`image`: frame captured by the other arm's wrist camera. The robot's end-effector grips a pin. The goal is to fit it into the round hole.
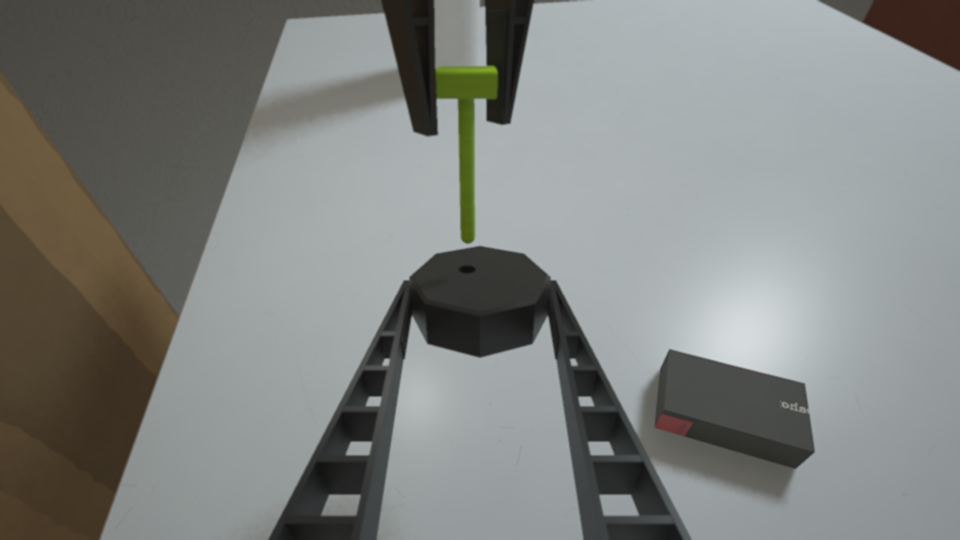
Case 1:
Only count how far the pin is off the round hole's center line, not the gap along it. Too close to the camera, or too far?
Too close.
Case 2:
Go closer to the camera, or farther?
Farther.
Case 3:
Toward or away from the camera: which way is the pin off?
Toward the camera
